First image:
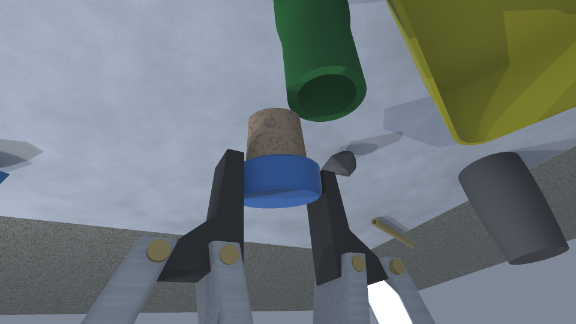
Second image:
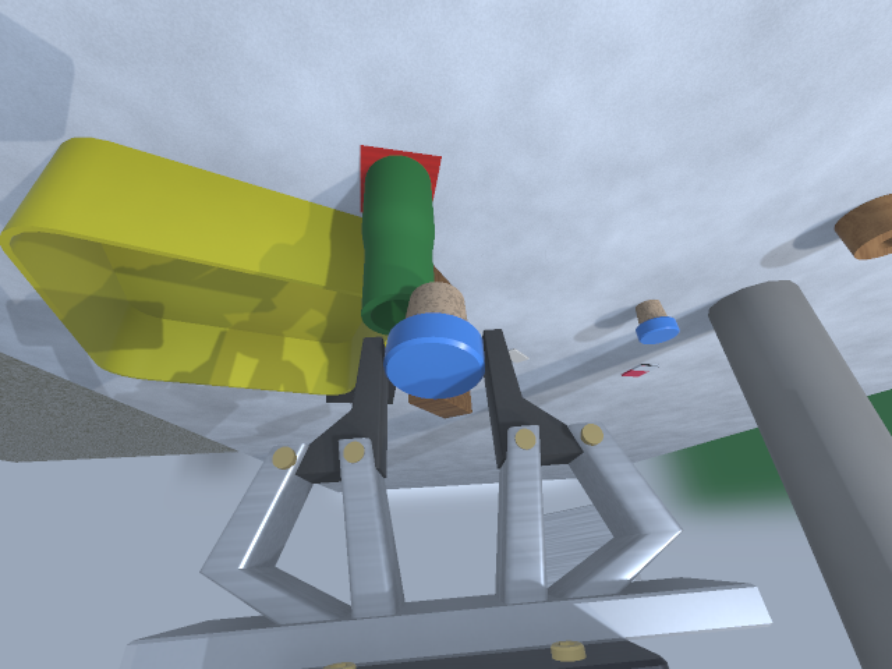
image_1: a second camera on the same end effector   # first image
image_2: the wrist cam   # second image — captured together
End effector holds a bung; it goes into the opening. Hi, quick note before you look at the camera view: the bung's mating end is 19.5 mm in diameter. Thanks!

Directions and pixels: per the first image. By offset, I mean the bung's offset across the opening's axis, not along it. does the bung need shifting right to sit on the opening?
yes

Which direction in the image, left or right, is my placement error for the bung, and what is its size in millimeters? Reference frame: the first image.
Left, 19 mm

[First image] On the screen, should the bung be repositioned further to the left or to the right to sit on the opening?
It should be repositioned further to the right.

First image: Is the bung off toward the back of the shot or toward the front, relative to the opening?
Toward the back

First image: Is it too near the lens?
No

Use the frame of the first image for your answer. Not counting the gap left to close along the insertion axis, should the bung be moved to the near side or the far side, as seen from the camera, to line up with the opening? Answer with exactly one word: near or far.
near

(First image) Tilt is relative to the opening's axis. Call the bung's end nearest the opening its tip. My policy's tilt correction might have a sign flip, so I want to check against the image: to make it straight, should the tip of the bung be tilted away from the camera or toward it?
The tip should be tilted away from the camera.

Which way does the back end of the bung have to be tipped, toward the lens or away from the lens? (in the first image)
Toward the lens

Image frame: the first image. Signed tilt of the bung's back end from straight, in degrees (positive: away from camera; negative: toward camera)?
+11.4°

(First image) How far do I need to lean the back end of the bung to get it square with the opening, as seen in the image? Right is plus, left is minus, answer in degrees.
1.9°

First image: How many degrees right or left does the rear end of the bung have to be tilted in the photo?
1.9° right.
